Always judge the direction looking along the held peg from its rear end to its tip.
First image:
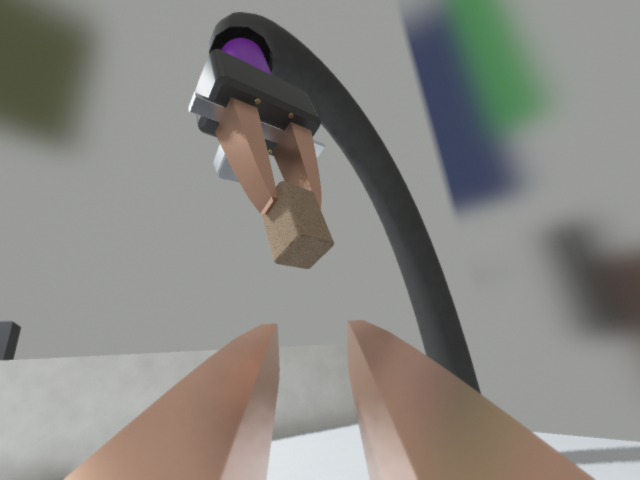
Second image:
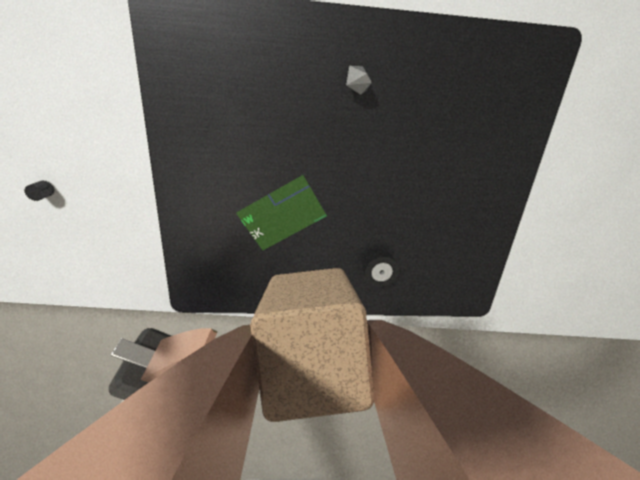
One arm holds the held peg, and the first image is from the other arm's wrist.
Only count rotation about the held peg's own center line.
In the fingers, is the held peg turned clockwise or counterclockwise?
counterclockwise
